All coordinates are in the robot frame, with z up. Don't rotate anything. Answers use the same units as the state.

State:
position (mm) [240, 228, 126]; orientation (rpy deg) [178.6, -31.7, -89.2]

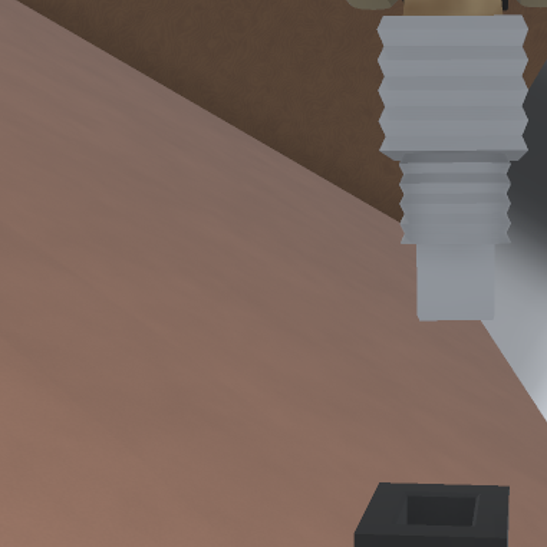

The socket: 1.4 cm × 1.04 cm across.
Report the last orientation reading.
[178.6, -31.7, -89.2]
